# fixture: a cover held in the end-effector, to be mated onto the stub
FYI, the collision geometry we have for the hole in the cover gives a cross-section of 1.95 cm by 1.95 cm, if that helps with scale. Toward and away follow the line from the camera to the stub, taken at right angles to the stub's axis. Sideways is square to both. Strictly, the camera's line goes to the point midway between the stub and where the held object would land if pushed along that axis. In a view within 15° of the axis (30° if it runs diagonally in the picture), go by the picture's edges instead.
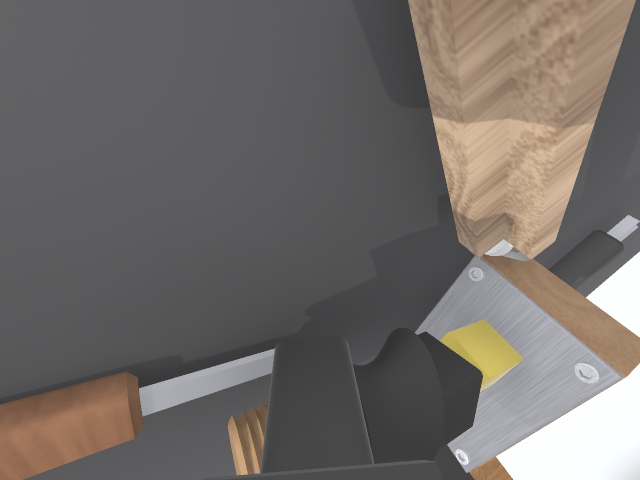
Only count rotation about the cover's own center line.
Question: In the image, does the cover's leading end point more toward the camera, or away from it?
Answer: Away
